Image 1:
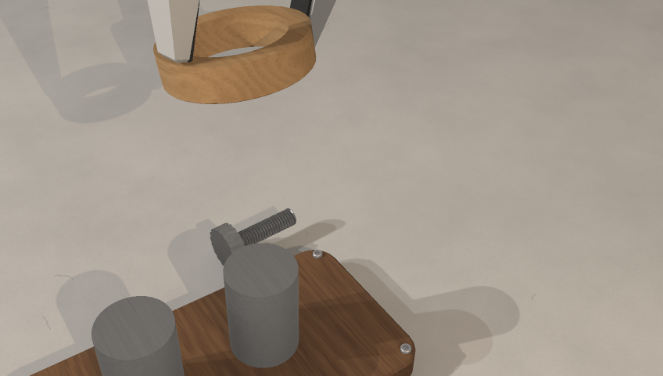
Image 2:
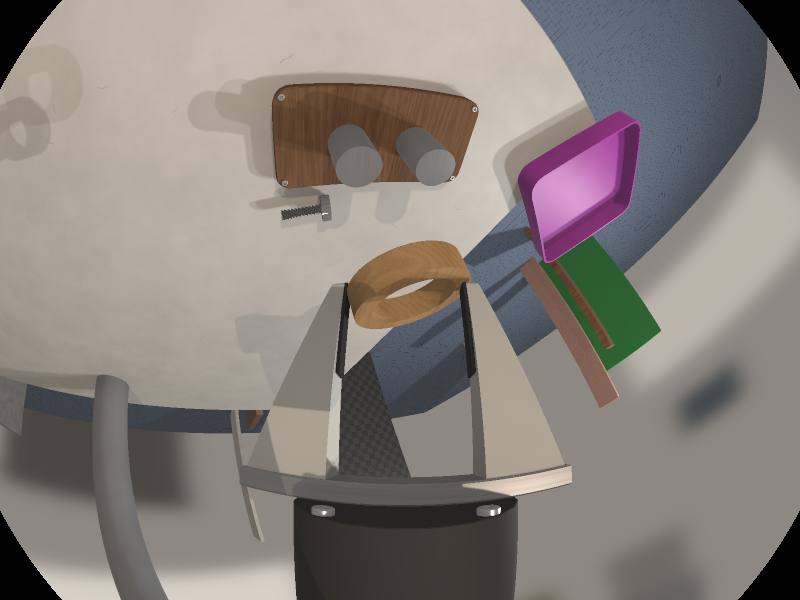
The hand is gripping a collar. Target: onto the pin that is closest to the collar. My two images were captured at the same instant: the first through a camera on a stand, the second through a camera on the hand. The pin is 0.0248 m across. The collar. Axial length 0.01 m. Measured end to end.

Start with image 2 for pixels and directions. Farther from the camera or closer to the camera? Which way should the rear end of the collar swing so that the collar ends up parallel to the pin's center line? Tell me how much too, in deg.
Closer, 10°
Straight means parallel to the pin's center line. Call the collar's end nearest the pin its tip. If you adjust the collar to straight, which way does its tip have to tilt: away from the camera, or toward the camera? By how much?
Away from the camera, 10 degrees
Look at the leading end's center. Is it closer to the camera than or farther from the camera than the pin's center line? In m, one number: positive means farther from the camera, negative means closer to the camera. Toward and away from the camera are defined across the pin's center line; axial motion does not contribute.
+0.005
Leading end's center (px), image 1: [239, 68]
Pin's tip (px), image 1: [260, 269]
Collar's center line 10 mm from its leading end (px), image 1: [232, 33]
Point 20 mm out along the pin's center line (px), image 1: [258, 224]
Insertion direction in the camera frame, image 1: [-0.02, 0.77, 0.63]
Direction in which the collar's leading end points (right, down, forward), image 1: [0.12, 0.83, 0.54]
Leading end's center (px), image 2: [404, 277]
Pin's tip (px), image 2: [359, 167]
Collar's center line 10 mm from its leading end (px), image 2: [414, 302]
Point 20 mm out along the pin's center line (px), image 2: [368, 186]
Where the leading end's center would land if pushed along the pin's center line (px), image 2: [359, 175]
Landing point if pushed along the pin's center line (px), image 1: [251, 261]
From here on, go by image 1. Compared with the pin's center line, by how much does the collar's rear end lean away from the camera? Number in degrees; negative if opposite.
+7
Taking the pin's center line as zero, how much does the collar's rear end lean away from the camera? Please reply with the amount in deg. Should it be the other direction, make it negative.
+7
